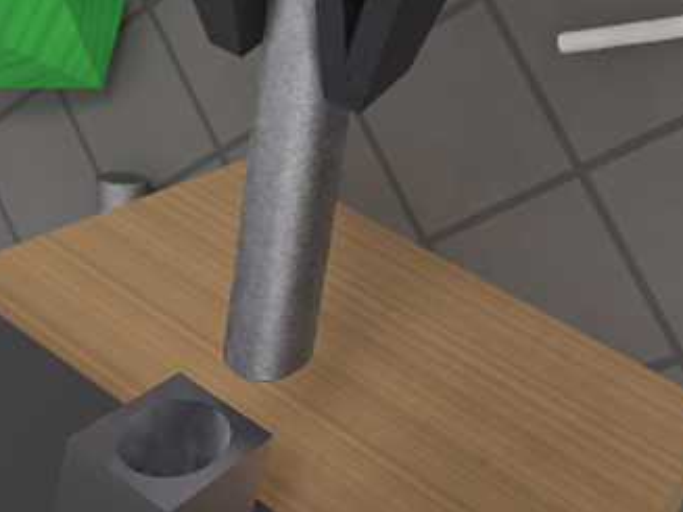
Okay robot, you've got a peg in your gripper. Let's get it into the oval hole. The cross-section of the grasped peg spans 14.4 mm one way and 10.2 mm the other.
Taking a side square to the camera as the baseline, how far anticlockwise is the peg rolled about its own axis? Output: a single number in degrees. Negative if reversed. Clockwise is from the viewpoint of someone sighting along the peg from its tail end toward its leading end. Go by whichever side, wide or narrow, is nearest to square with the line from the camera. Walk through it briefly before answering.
Across its leading end, its midline runs from (233, 339) to (304, 363)
Square to the camera, that would run from (230, 346) to (307, 357)
So it's rolled about 19° clockwise
Final answer: -19

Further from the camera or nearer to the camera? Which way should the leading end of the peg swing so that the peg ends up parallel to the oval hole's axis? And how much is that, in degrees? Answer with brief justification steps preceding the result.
Leading end at (268, 351)
30 mm back along its center line: (302, 116)
If it were straight, that would be at (331, 126)
The difference has a component of 3.6 px further from the camera
At about 3.4 px/mm, that's 3.6 / 3.4 = 1.1 mm
Its tail end leans asin(1.1 / 30) = 2° that way, so its leading end points nearer to the camera
Final answer: 2 degrees further

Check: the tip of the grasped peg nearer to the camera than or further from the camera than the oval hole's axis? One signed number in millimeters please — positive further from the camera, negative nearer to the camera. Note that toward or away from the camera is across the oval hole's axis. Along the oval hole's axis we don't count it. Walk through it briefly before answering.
Leading end at (268, 351), oval hole at (174, 436)
Gap along the axis ≈ 5.2 mm
Pushed straight in, it lands at (258, 387)
Its miss has a component of 69.0 px further from the camera
Scale that way ≈ 5.47 px/mm
Offset = 69.0 / 5.47 = 12.6 mm
Final answer: 12.6

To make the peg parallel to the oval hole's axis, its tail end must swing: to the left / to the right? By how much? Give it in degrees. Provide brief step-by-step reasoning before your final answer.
Leading end at (268, 351)
30 mm back along its center line: (302, 116)
If it were straight, that would be at (331, 126)
The difference has a component of 30.0 px to the left
At about 9.0 px/mm, that's 30.0 / 9.0 = 3.3 mm
Its tail end leans asin(3.3 / 30) = 6° that way, so its leading end points to the right
Final answer: 6 degrees right

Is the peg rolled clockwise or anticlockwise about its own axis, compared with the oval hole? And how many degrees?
13 degrees anticlockwise

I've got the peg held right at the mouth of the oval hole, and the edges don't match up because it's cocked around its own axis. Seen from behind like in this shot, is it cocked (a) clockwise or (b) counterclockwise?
b
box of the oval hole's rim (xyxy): [115, 399, 230, 477]
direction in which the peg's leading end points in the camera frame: [-0.14, 0.95, 0.28]
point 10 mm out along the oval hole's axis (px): (193, 361)
